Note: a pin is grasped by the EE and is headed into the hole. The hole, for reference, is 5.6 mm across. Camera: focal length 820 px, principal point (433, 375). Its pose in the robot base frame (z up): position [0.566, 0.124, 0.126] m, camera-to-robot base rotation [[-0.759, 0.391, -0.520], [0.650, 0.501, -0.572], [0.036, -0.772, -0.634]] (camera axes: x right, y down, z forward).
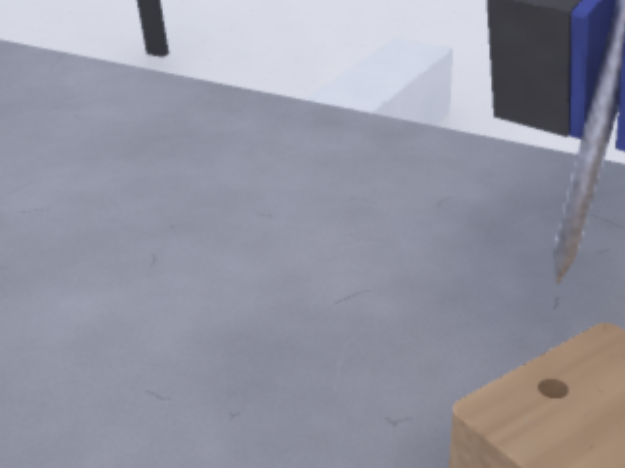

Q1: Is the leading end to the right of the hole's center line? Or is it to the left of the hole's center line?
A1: left
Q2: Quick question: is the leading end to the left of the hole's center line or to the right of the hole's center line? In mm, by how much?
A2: 2 mm left
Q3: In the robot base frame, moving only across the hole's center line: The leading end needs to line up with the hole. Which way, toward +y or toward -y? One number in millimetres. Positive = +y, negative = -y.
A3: 2
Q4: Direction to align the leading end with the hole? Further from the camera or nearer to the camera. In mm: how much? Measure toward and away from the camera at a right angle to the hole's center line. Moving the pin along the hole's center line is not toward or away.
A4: 0 mm
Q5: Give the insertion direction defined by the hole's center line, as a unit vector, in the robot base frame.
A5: [0.00, 0.00, -1.00]
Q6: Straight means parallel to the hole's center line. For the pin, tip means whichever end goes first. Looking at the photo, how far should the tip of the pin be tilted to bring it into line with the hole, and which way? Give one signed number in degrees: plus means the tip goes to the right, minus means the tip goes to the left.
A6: 5°
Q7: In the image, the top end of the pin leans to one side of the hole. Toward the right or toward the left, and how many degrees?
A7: Toward the right, 5°
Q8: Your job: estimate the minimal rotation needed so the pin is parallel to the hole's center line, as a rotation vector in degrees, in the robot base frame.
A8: [3, 4, 0]
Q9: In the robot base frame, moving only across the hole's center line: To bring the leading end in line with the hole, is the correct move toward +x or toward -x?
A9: -x
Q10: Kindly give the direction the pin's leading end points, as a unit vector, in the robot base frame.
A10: [0.07, -0.06, -1.00]
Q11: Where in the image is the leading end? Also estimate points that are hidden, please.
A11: (557, 283)
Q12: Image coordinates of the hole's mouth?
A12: (553, 388)
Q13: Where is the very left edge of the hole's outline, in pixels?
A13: (537, 386)
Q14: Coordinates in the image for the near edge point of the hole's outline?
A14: (551, 398)
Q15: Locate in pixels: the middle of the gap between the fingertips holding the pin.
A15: (601, 87)
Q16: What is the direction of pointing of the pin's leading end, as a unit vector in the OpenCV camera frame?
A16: [-0.13, 0.77, 0.63]
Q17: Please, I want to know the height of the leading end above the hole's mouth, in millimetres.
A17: 22
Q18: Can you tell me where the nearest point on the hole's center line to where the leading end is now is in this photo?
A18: (570, 285)
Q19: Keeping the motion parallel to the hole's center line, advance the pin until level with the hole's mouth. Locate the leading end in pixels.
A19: (541, 385)
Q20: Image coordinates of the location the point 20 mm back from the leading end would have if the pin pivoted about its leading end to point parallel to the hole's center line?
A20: (575, 169)
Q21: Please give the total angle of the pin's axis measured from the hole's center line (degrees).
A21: 5
